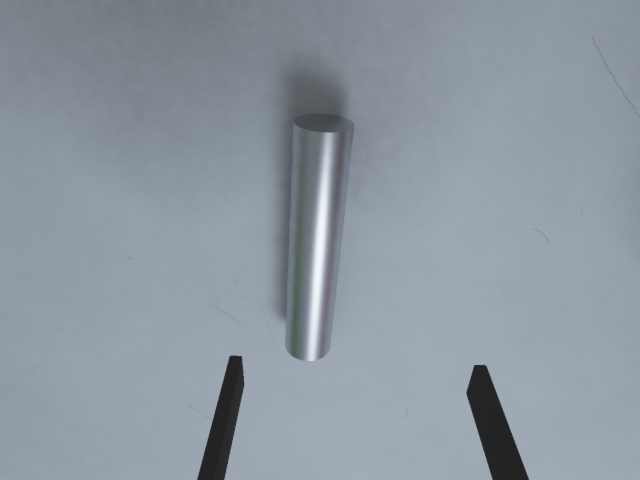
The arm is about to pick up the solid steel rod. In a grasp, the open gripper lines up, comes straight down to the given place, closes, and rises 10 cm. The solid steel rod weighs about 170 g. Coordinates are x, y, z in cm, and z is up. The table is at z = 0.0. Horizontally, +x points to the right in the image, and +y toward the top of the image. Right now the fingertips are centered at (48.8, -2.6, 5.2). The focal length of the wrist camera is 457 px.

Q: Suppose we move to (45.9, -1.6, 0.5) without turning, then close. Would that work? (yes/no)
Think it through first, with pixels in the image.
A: Open fingertips: (178, 243) and (353, 250)
Their height above the table: 0.5 cm
Way in: clear.
The fingers overlap it by 1.2 cm from their tips.
Width at the pads: 1.7 cm
Once gripped, the pads press on it head-on.
Weight: about 170 g
Center of mass: (314, 249), 0.2 cm horizontally from the middle of where it's gripped
The pads can hold that.
Answer: yes
